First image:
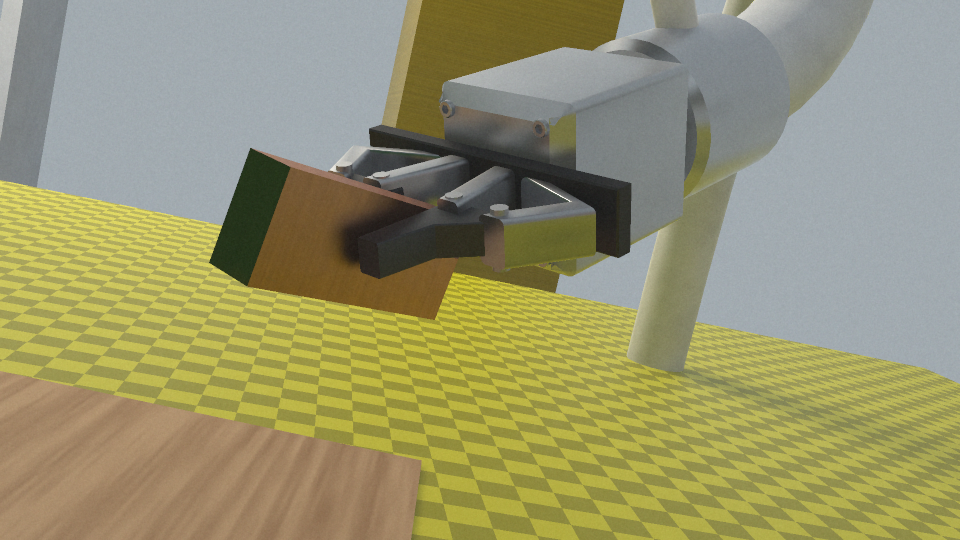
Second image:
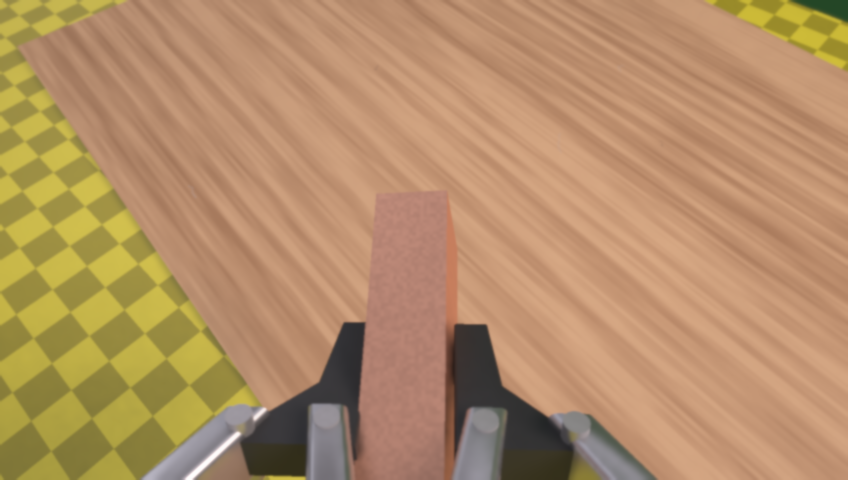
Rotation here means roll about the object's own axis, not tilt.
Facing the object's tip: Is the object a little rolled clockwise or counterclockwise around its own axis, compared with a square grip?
Clockwise
